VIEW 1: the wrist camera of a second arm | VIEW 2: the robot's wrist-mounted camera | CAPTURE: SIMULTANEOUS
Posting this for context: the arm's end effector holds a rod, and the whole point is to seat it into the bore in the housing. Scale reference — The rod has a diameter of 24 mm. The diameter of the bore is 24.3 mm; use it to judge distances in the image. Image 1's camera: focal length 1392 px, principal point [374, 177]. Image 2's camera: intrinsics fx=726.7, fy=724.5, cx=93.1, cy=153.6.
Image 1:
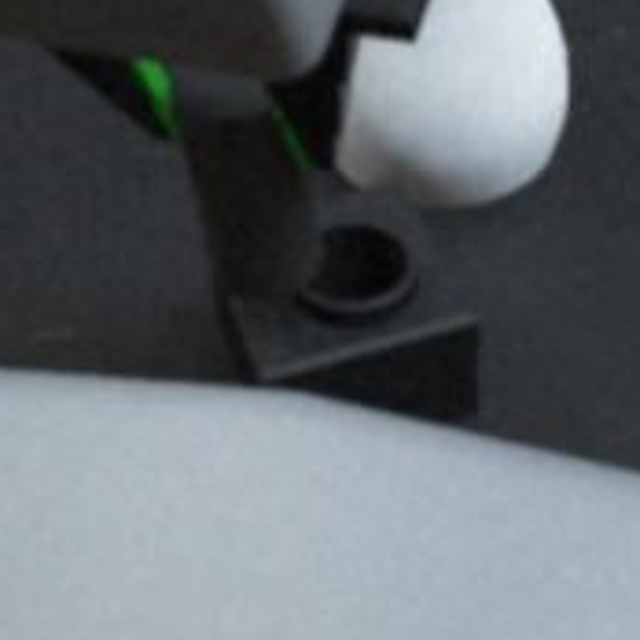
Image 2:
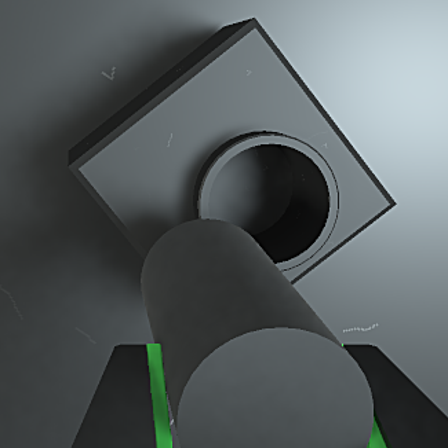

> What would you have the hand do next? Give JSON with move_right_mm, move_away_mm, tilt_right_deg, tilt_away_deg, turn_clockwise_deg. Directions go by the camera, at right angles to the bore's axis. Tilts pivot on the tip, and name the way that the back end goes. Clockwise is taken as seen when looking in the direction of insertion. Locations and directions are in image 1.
{"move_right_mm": 18.4, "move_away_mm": 5.4, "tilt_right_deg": 2, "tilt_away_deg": 3, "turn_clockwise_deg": 0}
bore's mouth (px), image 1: [352, 262]
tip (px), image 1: [265, 257]
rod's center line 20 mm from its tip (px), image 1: [253, 188]
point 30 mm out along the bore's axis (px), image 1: [345, 154]
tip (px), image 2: [204, 280]
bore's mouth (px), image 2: [269, 204]
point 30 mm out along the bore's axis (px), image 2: [321, 239]
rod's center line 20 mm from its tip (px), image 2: [226, 324]
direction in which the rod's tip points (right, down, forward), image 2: [-0.03, -0.18, 0.98]
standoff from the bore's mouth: 0.9 cm
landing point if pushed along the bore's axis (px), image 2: [196, 267]
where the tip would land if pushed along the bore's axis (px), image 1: [269, 287]
